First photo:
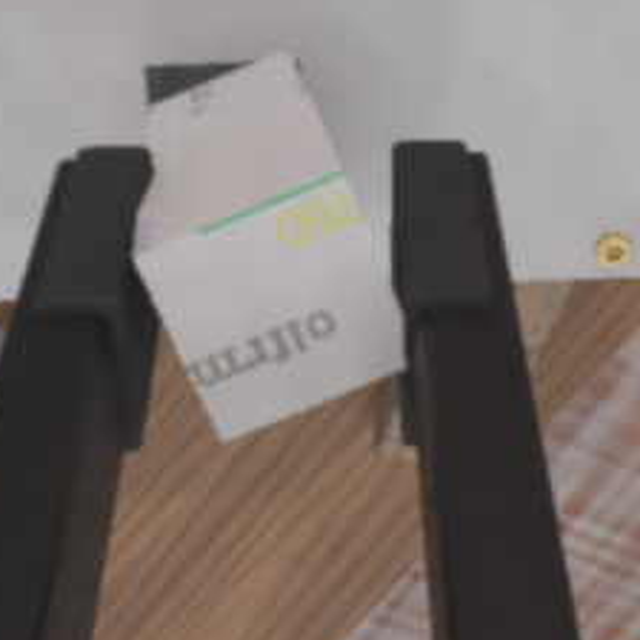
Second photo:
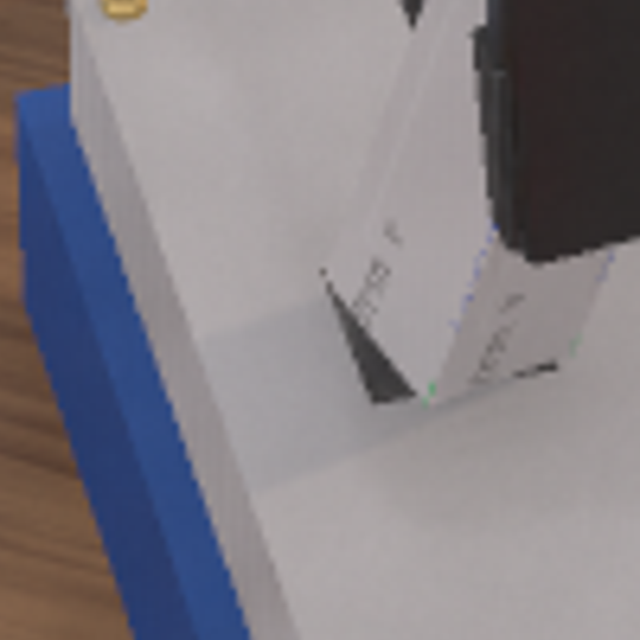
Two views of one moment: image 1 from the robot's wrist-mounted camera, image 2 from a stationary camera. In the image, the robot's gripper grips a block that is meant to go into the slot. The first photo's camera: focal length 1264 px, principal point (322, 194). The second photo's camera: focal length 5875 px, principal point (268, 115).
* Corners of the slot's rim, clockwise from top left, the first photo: (143, 65), (300, 60), (305, 195), (157, 201)
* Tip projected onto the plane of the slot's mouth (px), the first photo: (249, 131)

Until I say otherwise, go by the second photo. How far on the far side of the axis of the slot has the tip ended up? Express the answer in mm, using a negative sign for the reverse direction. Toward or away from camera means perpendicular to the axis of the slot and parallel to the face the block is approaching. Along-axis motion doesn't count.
-3.0

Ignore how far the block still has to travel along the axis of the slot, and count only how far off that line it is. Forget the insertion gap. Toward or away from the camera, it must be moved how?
Away from the camera
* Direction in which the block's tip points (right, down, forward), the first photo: [-0.10, -0.29, 0.95]
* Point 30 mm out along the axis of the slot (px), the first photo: (218, 244)
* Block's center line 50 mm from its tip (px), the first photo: (272, 265)

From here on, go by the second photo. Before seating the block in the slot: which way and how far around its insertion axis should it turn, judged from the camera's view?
clockwise 20°

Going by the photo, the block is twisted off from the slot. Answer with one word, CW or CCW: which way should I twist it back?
CW
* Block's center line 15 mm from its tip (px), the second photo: (483, 224)
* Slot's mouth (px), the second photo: (438, 319)
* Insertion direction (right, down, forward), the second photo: [0.00, 0.72, 0.70]
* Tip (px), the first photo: (248, 144)
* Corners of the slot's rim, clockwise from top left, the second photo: (320, 270), (503, 235), (559, 369), (371, 405)

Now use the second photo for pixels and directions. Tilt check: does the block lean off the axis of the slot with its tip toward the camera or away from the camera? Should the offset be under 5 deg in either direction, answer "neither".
neither
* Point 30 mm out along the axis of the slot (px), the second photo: (445, 128)

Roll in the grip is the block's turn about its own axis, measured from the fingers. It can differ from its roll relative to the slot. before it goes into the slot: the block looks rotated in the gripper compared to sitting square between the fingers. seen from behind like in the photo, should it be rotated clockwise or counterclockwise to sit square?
clockwise

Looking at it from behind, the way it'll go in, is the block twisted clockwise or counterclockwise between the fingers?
counterclockwise
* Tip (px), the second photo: (447, 315)
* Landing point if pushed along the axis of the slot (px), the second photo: (447, 338)
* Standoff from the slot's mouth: 3.8 mm

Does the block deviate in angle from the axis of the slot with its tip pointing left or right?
Left

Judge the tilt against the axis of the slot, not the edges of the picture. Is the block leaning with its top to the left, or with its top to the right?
Top to the right
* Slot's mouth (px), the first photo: (227, 132)

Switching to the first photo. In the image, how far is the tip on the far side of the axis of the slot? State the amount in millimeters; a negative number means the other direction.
-0.4

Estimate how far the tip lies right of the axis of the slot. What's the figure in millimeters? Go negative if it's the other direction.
3.1

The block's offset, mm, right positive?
3.1 mm
